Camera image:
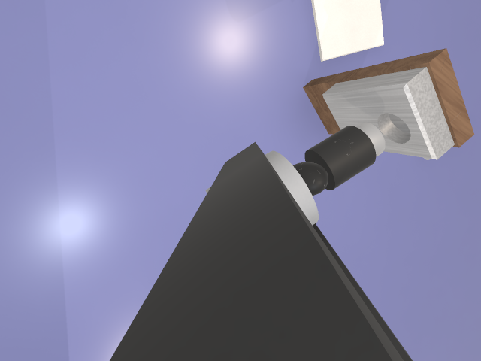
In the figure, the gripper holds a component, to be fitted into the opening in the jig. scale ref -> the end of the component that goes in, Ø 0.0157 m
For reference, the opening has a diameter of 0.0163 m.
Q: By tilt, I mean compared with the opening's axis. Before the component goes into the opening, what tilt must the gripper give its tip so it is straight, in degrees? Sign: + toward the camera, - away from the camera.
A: +4°
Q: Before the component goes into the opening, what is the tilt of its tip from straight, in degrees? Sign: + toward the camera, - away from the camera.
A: -4°
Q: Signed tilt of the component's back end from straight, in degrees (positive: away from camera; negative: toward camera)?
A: -4°
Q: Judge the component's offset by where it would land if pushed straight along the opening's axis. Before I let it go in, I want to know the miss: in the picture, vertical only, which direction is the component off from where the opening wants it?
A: Up
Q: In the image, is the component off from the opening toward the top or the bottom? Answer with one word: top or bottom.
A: top
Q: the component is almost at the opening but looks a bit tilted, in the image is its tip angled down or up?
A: its tip is angled down.
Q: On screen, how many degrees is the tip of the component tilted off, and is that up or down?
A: 7°, down
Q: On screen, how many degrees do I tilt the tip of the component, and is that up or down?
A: 7°, up
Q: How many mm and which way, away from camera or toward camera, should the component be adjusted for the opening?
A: 3 mm away from the camera.
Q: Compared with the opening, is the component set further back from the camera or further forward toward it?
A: Further forward
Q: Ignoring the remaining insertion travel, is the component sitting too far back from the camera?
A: No.
